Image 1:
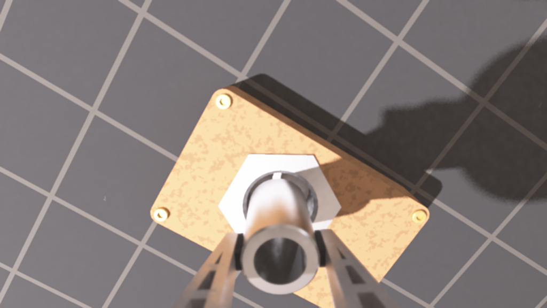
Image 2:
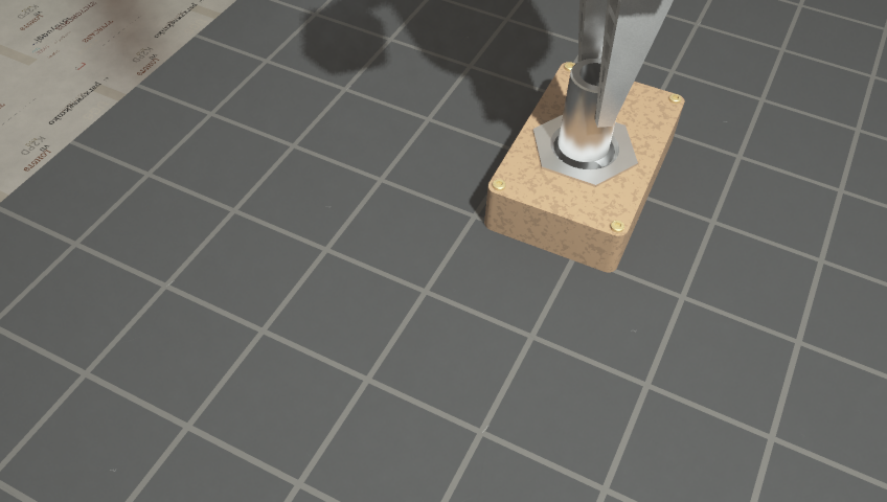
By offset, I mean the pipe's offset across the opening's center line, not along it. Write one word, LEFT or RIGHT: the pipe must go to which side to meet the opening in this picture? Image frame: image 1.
RIGHT
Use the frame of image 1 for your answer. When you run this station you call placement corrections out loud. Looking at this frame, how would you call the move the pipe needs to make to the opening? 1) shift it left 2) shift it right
2
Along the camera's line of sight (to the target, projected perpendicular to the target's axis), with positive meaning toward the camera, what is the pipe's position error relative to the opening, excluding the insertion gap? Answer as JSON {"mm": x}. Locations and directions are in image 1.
{"mm": 1.3}
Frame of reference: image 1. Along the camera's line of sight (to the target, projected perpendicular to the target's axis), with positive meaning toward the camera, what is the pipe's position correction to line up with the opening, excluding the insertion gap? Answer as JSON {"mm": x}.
{"mm": -1.3}
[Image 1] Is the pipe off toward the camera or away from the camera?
toward the camera
